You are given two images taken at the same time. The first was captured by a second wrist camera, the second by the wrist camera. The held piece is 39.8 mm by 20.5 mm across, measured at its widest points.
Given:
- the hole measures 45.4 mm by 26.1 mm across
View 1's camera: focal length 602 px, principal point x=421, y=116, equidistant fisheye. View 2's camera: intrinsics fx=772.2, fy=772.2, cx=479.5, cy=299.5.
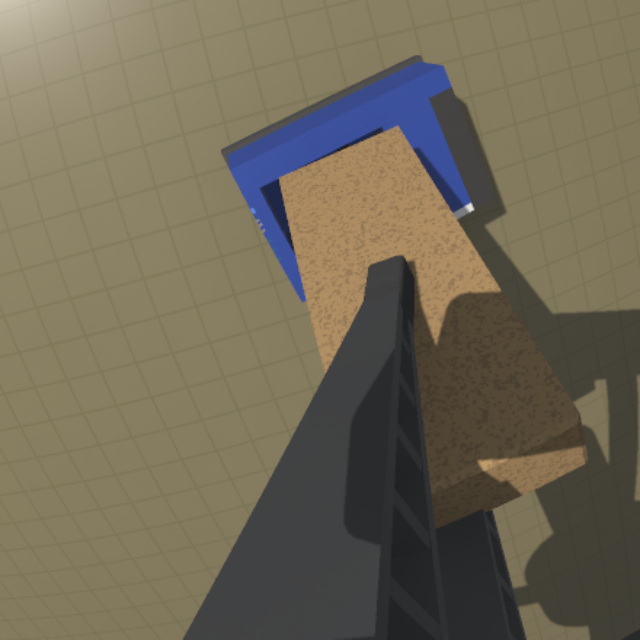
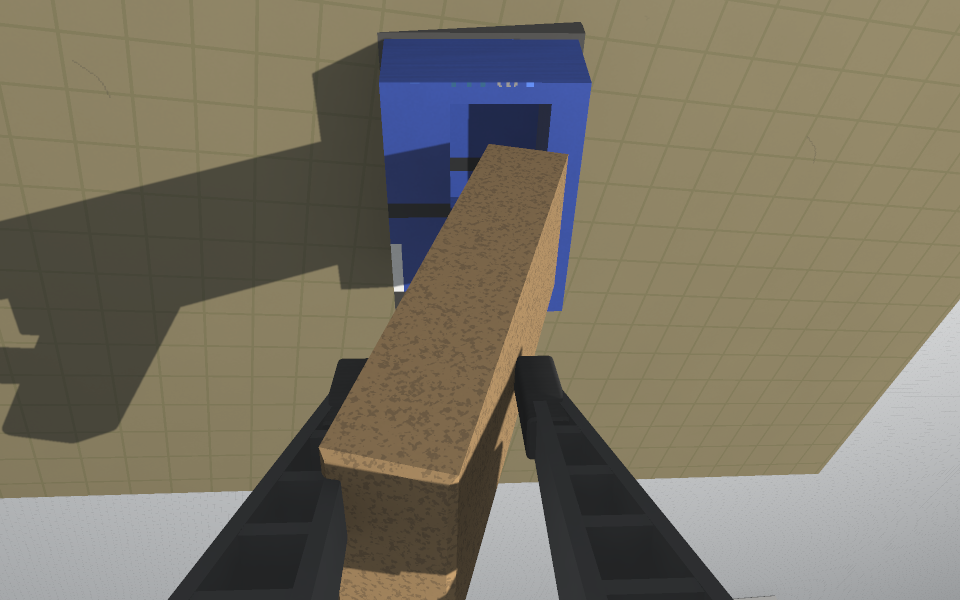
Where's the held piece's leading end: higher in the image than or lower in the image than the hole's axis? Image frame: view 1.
Higher

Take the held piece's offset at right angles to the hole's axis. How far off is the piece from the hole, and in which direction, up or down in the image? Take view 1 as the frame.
7.9 mm up
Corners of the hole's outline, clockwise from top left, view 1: x=259, y=188, x=381, y=126, x=411, y=193, x=294, y=254
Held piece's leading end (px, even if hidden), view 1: x=349, y=175
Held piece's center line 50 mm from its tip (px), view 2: x=481, y=323
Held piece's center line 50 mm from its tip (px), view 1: x=391, y=278
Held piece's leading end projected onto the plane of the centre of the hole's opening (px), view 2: x=520, y=192
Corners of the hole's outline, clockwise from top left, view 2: x=449, y=104, x=551, y=104, x=538, y=243, x=450, y=243
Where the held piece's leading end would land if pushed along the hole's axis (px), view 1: x=341, y=167
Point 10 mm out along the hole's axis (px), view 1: x=344, y=199

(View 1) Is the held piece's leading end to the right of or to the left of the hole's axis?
Right

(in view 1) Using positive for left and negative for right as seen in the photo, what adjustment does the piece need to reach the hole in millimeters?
+1.6 mm

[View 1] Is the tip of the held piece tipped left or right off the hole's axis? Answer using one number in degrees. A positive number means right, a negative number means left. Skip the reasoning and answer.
1
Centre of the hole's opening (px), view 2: x=497, y=178
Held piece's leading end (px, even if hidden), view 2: x=523, y=216

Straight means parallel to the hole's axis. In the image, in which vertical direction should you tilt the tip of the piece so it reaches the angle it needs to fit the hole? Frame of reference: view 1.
Down

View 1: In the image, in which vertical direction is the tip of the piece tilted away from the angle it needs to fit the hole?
Up
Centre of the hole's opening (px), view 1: x=337, y=191

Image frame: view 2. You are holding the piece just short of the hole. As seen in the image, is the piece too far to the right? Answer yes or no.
Yes
